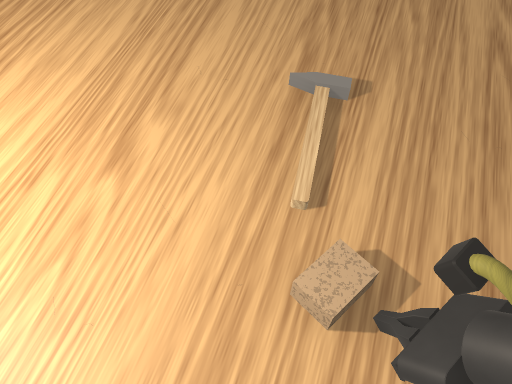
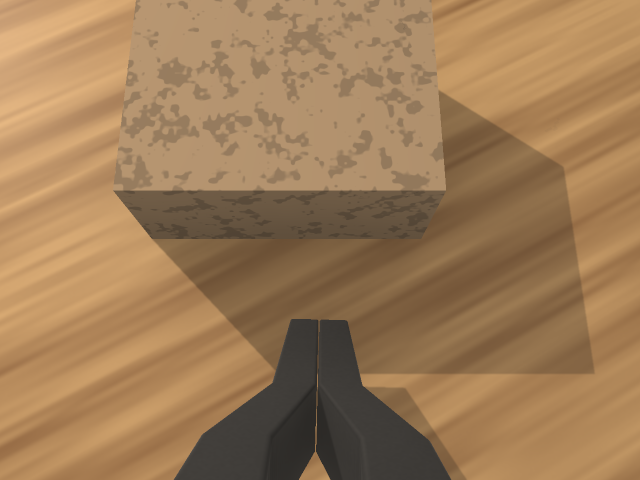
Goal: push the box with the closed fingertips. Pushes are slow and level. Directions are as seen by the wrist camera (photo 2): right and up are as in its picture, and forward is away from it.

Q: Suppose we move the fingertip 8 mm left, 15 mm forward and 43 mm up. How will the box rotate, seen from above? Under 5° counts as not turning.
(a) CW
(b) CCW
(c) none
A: c
